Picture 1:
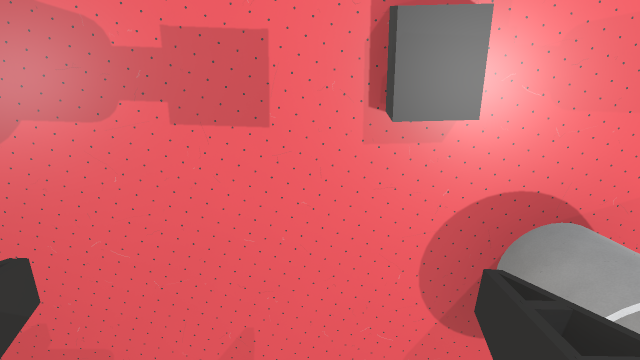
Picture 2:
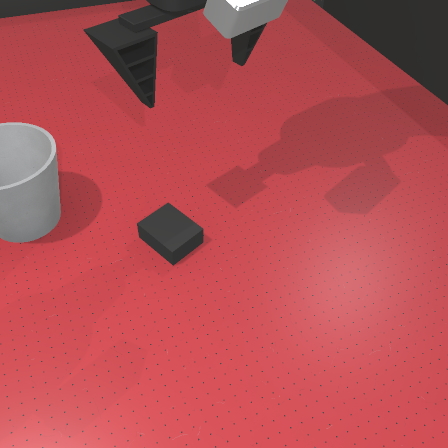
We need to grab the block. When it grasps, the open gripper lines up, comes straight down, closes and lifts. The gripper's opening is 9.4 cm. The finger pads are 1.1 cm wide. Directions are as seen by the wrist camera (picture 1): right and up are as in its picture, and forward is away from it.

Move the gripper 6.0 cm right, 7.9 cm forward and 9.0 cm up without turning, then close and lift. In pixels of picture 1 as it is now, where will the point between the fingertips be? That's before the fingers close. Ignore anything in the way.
[437, 12]

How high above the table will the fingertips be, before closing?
1.3 cm

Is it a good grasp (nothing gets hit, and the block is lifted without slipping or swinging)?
Yes

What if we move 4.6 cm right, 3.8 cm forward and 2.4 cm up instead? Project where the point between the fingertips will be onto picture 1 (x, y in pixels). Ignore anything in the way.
[430, 173]

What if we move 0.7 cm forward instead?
[262, 278]
